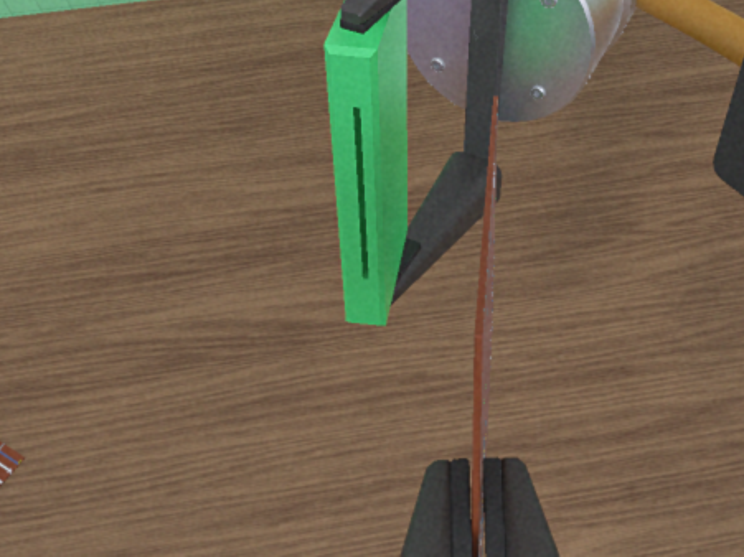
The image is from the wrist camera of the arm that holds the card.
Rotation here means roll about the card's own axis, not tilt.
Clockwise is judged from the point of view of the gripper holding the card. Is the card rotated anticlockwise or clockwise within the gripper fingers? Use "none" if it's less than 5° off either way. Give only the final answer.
none

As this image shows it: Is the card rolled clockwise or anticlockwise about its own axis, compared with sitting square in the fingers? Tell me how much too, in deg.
Clockwise, 2.3°

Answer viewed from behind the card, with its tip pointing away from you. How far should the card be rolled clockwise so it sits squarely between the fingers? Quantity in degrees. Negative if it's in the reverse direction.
-2.3

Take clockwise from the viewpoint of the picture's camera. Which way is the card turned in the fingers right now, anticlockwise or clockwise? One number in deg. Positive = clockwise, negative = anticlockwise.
2.3

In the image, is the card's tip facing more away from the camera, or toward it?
Away
